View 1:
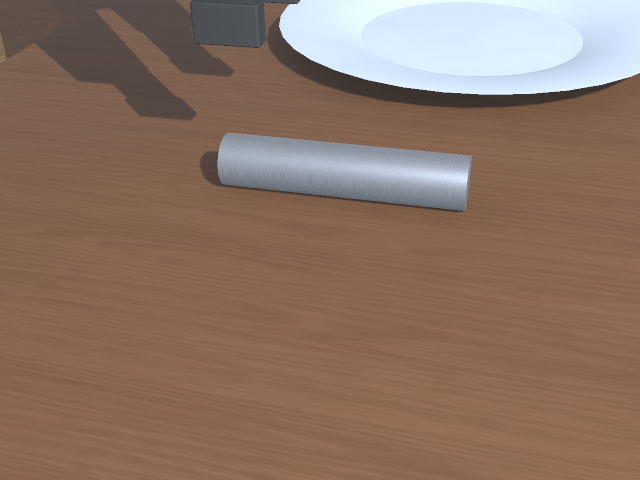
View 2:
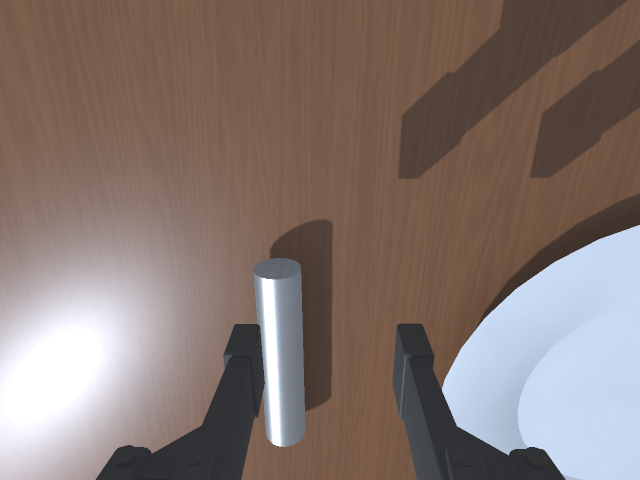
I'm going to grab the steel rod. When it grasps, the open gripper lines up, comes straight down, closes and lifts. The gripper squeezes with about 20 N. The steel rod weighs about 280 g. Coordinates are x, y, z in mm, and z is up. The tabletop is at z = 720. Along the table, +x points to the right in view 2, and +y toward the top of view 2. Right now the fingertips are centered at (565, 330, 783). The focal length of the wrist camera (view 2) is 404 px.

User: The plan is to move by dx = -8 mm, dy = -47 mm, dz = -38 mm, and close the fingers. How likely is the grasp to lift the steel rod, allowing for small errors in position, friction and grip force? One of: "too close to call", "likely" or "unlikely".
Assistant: unlikely
